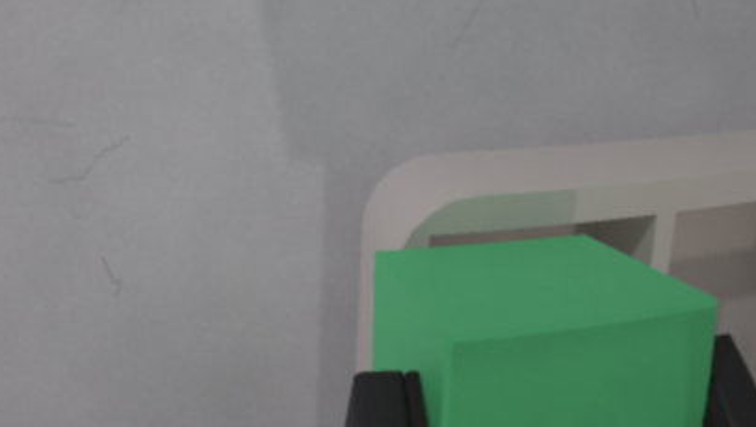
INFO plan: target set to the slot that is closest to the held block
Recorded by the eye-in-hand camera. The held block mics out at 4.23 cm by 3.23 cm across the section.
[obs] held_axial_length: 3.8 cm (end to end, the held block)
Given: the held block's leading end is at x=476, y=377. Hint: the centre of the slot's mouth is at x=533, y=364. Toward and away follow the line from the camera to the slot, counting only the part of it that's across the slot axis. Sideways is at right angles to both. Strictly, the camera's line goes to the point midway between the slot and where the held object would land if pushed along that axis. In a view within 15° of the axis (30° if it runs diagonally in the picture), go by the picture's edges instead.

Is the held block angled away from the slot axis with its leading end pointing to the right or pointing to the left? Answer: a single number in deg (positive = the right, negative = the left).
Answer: -4

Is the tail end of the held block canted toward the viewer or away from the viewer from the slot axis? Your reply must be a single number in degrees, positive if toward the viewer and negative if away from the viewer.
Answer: 7

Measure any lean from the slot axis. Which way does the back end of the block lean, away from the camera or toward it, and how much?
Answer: Toward the camera, 7 degrees.

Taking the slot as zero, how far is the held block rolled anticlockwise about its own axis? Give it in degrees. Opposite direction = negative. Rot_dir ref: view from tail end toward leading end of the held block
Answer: 0

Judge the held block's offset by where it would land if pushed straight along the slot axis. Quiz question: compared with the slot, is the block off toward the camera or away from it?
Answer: Toward it

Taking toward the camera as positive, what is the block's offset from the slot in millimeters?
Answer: 8 mm
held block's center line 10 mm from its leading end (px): x=497, y=402
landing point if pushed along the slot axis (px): x=467, y=362
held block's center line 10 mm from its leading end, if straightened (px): x=497, y=411
